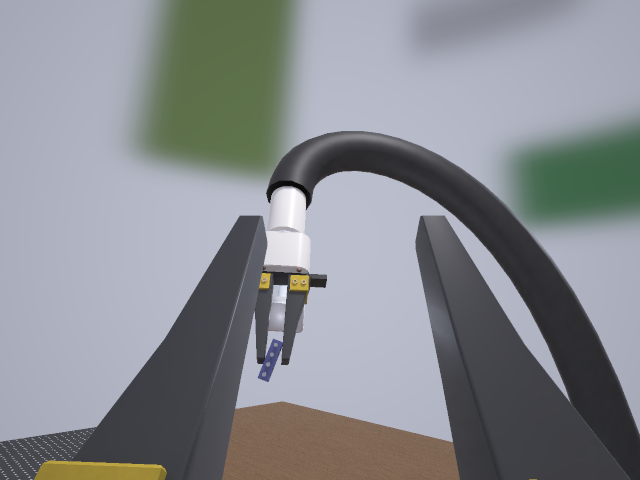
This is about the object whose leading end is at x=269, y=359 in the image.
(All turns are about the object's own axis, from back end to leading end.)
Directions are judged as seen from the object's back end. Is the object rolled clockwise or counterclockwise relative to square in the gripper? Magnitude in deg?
18 degrees counterclockwise
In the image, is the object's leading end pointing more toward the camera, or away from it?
toward
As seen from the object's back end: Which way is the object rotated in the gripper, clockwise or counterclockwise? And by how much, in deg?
18 degrees counterclockwise
